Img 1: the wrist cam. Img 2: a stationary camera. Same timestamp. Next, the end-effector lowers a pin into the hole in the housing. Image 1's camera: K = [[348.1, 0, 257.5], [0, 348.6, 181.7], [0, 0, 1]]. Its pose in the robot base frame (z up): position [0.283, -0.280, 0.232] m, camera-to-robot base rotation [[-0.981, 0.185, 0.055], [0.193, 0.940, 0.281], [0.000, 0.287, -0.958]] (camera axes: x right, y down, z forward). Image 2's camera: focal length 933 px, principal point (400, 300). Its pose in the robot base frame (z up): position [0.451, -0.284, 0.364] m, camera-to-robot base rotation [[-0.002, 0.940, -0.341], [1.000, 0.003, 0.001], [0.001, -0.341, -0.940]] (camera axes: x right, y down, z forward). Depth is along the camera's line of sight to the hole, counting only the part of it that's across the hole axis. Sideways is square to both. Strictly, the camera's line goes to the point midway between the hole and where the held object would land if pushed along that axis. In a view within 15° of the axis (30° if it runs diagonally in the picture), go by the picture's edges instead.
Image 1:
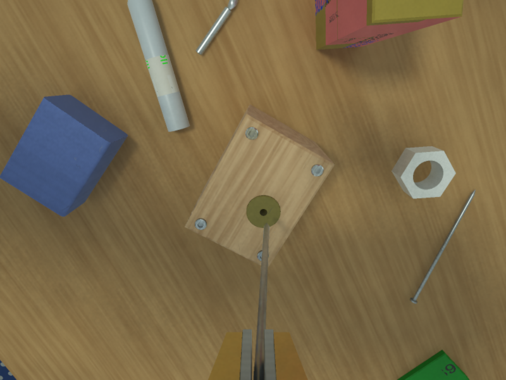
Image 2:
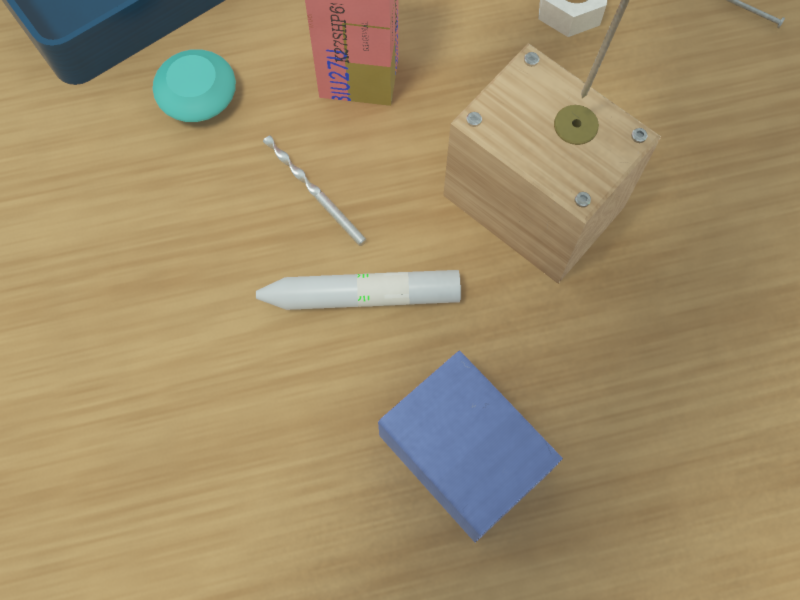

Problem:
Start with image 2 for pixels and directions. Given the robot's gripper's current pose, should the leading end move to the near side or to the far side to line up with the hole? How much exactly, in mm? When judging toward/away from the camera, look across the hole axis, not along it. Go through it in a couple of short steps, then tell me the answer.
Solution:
Image 2: leading end at (582, 98), hole at (576, 123)
Image 1: leading end at (266, 223), hole at (263, 212)
Let g be the gap along the axis, d the offset away from image 2's camera, and s the offset to the right in image 2
s ≈ -1.0 mm
In image 2 it looks 7.9 mm out along the axis: 0.53 g + 0.85 d = 7.9
In image 1 it looks 1.1 mm across the axis (right is positive): 0.98 d - 0.19 s = 1.1
Solving: g = 13.4 mm, d = 0.9 mm
Final answer: 0.9 mm to the near side
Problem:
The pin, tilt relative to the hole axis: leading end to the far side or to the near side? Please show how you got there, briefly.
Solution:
Leading end at (582, 98)
30 mm back along its center line: (605, 46)
If it were straight, that would be at (601, 41)
The difference has a component of 3.5 px to the near side
At about 2.93 px/mm, that's 3.5 / 2.93 = 1.2 mm
Its tail end leans asin(1.2 / 30) = 2° that way, so its leading end points to the far side
Final answer: far side
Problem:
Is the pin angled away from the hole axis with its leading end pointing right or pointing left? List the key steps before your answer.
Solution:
Leading end at (582, 98)
30 mm back along its center line: (605, 46)
If it were straight, that would be at (601, 41)
The difference has a component of 5.0 px right
At about 3.51 px/mm, that's 5.0 / 3.51 = 1.4 mm
Its tail end leans asin(1.4 / 30) = 3° that way, so its leading end points left
Final answer: left
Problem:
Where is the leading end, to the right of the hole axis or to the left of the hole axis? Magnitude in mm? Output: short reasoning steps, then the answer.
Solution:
Leading end at (582, 98), hole at (576, 123)
Gap along the axis ≈ 13.3 mm
Pushed straight in, it lands at (574, 120)
Its miss has a component of 3.1 px left
Scale that way ≈ 3.05 px/mm
Offset = 3.1 / 3.05 = 1.0 mm
Final answer: 1.0 mm left
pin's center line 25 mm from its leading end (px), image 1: (265, 257)
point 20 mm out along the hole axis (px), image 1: (264, 232)
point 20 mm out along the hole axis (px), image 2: (588, 89)
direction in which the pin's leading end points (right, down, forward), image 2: [-0.03, 0.29, 0.96]
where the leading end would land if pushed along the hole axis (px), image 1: (266, 210)
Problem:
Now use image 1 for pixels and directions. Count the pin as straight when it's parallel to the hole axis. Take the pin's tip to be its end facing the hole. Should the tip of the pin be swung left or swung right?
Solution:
It should be swung left.
